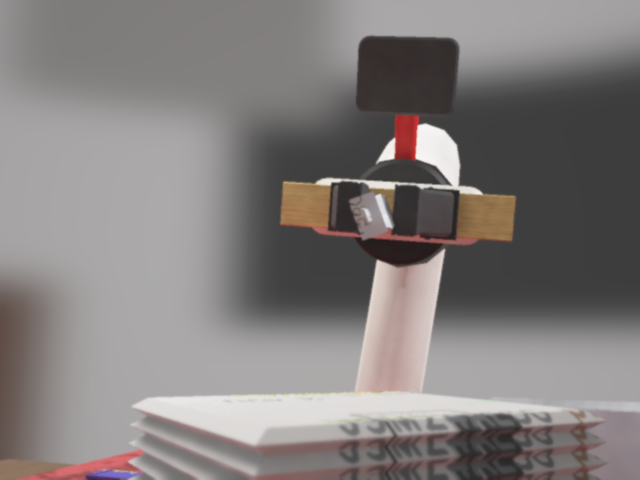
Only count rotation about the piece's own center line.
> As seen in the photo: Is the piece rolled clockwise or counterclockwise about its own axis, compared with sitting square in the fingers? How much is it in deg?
counterclockwise, 24 deg

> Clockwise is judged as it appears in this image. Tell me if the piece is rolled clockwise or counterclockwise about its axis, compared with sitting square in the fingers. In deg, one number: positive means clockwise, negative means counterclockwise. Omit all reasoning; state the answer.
-24

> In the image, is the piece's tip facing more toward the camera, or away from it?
toward

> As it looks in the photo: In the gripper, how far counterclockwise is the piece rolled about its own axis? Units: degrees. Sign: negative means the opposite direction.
24

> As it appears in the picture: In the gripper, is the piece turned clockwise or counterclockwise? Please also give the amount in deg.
counterclockwise, 24 deg
